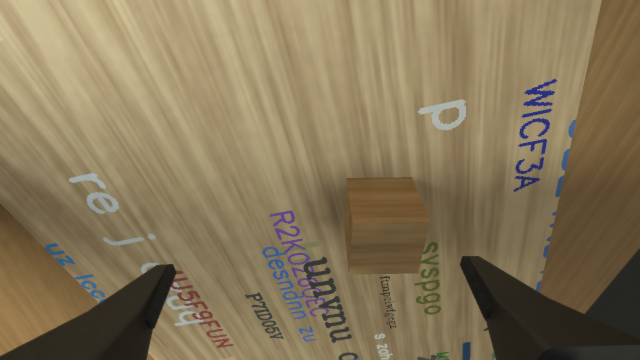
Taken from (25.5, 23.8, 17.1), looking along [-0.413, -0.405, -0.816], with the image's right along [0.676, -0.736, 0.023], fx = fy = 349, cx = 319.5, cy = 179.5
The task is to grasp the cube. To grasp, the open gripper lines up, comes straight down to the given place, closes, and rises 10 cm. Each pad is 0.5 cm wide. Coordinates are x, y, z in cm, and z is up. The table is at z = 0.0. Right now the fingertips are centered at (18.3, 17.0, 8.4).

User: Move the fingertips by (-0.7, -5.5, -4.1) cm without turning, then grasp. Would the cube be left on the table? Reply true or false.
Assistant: true

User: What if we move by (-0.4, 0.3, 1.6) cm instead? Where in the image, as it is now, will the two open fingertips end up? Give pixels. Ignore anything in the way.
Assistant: (143, 309) and (461, 299)

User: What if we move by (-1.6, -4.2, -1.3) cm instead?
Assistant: (248, 302) and (472, 296)

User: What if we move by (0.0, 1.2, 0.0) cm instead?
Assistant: (144, 252) and (441, 244)

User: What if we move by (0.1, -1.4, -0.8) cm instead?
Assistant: (213, 267) and (475, 260)

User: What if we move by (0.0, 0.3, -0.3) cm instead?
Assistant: (170, 256) and (452, 248)

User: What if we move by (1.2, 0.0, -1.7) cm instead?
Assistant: (204, 218) and (470, 211)

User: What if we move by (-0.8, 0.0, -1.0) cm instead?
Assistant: (172, 258) and (434, 251)
